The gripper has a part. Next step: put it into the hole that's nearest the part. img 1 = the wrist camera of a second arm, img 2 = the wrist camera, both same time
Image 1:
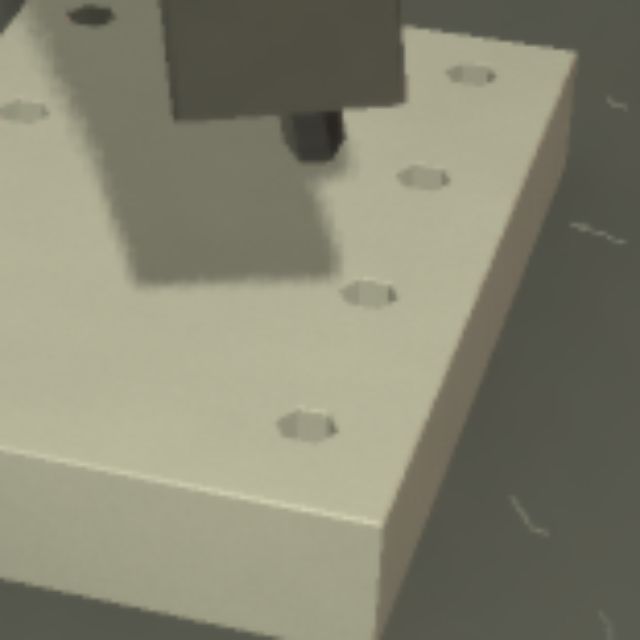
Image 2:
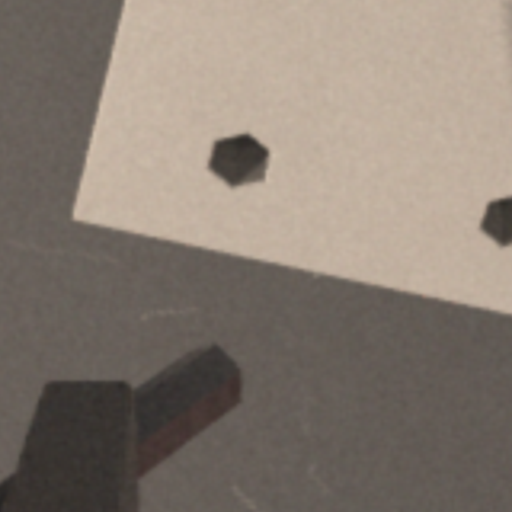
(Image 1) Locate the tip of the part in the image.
[315, 141]
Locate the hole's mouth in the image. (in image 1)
[306, 424]
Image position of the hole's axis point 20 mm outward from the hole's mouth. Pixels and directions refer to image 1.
[317, 261]
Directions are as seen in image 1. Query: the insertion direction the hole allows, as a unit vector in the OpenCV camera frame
[0.01, 0.88, 0.47]
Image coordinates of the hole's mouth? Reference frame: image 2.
[240, 161]
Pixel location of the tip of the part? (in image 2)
[218, 374]
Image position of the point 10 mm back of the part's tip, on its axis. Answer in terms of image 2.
[143, 428]
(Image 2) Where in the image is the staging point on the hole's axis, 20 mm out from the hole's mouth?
[223, 284]
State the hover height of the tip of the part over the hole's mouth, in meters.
0.0335
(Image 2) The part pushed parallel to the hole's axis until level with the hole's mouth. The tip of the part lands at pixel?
[248, 153]
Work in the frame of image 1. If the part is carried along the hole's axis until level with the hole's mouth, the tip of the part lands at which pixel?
[297, 420]
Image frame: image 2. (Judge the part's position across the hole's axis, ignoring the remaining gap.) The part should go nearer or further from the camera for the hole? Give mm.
Further, 1.1 mm.
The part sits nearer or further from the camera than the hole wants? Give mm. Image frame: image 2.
Nearer, 1.1 mm.
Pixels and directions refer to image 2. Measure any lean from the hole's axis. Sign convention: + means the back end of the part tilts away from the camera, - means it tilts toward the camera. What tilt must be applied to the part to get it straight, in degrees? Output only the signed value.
+4
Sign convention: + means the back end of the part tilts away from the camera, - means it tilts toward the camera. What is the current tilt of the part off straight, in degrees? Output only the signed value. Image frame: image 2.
-4
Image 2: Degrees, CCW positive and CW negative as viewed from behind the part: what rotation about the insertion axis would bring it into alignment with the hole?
-16°
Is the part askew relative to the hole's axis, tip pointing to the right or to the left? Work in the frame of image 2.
right
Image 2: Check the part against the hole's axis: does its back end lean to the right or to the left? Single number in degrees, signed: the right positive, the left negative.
-33
